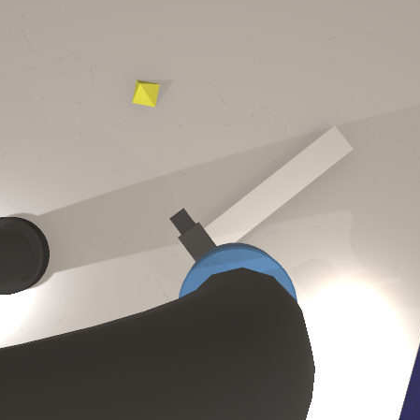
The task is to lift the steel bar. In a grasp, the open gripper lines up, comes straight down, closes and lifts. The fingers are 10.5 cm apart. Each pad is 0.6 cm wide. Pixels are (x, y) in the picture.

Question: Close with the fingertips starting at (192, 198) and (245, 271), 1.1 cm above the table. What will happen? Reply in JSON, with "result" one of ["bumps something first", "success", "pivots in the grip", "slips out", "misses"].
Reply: {"result": "pivots in the grip"}
